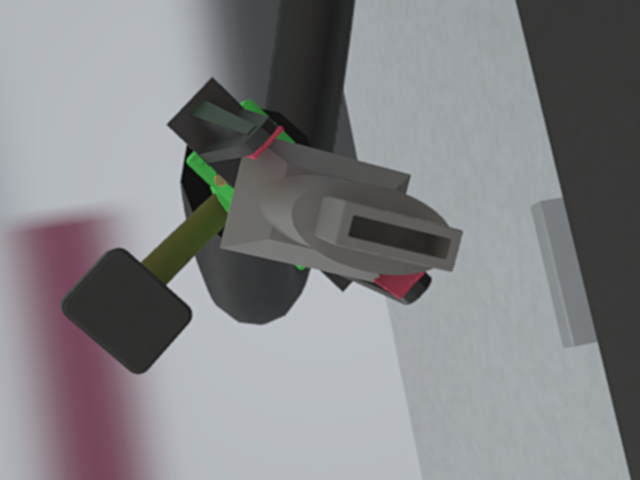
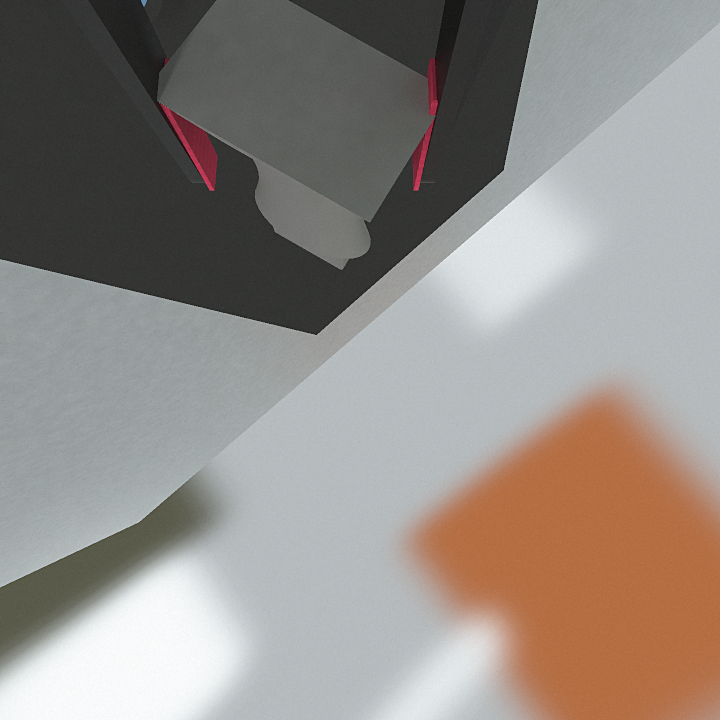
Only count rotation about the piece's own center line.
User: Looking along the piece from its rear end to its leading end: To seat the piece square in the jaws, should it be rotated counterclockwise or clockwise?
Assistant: counterclockwise
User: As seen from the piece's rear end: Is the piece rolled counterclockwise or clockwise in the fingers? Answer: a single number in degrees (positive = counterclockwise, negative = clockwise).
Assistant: -30
